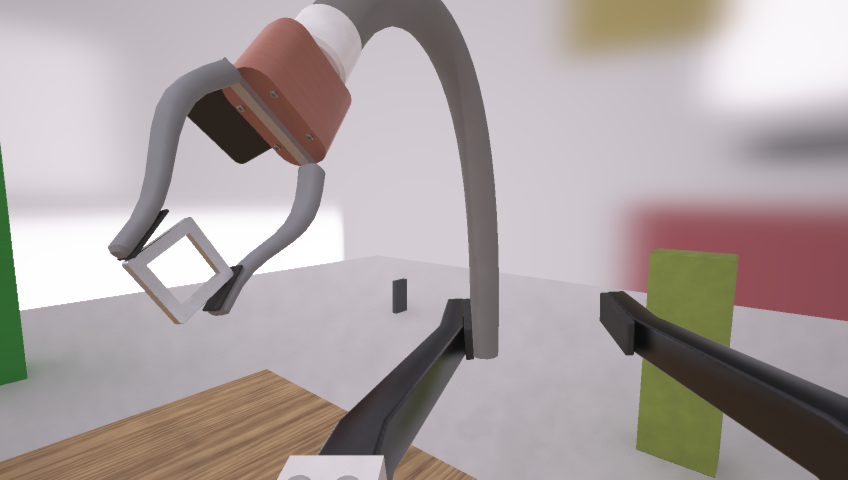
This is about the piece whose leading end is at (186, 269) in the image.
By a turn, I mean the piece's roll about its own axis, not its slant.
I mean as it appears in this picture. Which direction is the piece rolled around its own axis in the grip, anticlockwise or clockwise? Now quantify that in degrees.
17.4° clockwise

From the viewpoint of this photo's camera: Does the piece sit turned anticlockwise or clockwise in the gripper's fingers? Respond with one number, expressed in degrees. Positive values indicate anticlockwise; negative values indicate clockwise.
-17.4

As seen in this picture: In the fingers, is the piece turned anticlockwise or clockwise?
clockwise

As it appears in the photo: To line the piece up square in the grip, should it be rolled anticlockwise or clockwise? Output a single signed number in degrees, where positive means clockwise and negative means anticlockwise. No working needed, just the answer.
-17.4
